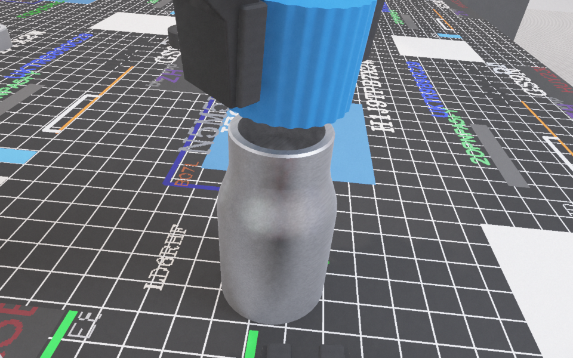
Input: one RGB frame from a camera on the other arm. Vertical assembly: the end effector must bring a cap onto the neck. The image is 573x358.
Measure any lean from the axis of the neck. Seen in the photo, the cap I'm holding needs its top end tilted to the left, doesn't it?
Yes
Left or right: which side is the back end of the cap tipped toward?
Right
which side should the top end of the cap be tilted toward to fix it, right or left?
left
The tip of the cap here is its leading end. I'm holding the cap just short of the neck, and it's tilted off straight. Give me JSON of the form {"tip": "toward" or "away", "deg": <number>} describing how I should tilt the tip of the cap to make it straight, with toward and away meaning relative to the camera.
{"tip": "toward", "deg": 3}
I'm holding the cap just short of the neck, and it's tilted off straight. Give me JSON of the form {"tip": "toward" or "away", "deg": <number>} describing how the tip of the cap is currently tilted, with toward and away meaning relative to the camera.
{"tip": "away", "deg": 3}
